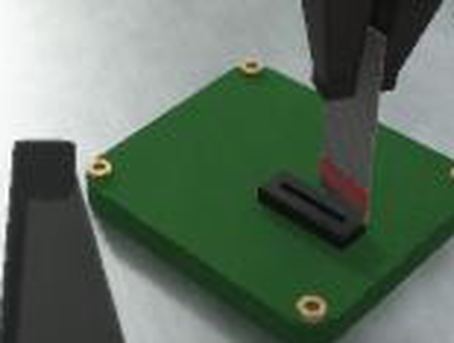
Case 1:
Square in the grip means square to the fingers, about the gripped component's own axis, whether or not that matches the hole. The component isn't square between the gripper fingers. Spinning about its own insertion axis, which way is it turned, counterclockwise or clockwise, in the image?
counterclockwise
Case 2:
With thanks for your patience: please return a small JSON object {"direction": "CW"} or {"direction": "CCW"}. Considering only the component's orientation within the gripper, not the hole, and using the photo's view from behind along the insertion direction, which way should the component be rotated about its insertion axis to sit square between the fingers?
{"direction": "CW"}
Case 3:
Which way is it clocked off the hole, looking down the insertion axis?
Clockwise
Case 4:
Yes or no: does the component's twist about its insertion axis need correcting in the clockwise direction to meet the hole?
No
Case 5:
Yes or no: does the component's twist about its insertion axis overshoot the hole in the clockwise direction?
Yes
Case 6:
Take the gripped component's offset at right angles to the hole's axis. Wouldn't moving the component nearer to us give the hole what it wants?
No
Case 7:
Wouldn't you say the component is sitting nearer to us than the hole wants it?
Yes
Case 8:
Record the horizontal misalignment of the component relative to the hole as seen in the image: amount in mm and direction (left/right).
7.1 mm right
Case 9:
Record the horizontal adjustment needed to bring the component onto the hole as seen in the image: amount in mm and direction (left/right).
7.1 mm left
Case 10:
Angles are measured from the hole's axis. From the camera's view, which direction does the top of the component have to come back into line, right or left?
Right
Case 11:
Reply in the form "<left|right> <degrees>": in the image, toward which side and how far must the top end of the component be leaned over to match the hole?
right 3
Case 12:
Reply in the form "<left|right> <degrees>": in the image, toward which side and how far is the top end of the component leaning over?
left 3
